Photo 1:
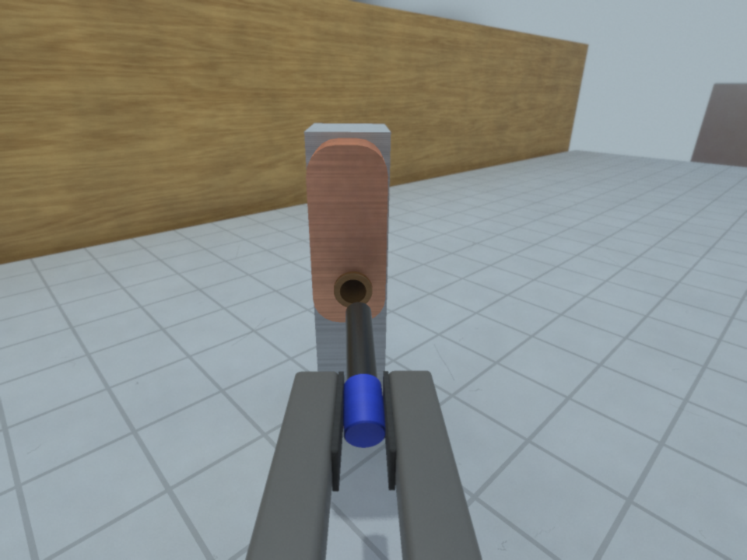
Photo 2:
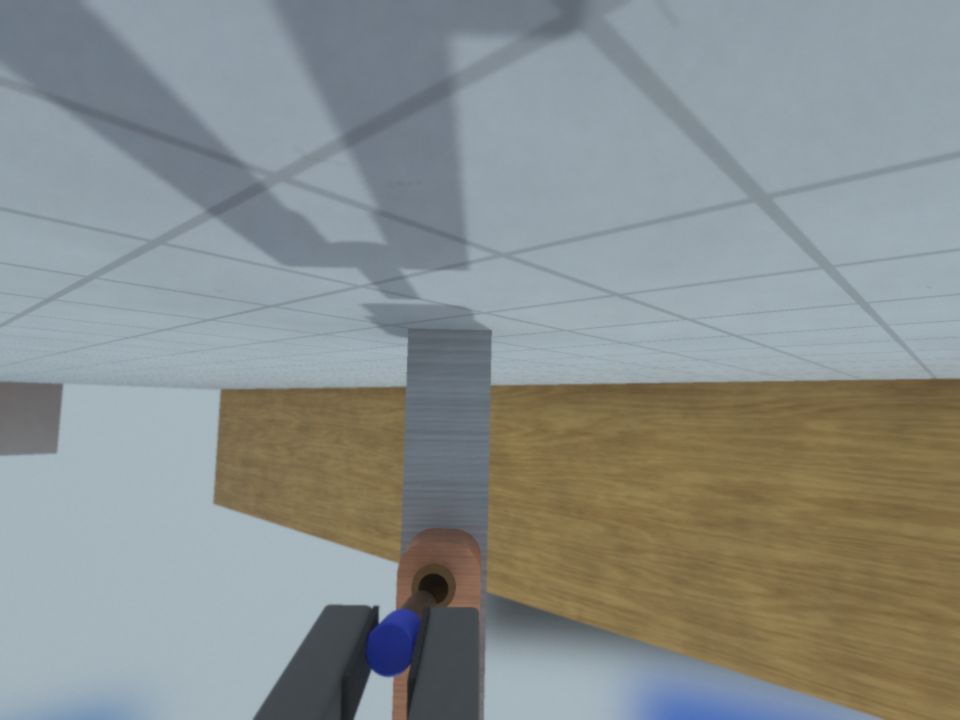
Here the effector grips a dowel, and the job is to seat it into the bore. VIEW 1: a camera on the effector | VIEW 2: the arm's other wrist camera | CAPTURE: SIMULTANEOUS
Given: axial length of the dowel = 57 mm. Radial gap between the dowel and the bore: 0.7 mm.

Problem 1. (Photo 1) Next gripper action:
Swing the dowel's back end 9 degrees closer to the camera, pivoting on its tip. Move the dowel 2 mm left. Then slide it straight in.
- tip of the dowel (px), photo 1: [358, 312]
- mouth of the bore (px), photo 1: [353, 291]
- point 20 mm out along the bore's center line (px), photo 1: [352, 313]
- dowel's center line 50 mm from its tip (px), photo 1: [364, 416]
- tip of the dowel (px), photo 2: [421, 606]
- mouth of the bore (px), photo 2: [433, 589]
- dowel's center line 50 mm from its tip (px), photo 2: [394, 643]
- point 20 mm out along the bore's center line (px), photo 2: [427, 608]
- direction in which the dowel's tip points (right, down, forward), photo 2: [0.03, 0.25, 0.97]
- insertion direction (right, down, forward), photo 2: [0.01, 0.09, 1.00]
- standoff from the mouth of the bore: 19 mm
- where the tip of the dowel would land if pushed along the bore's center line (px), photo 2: [427, 588]
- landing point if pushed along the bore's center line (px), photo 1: [358, 291]
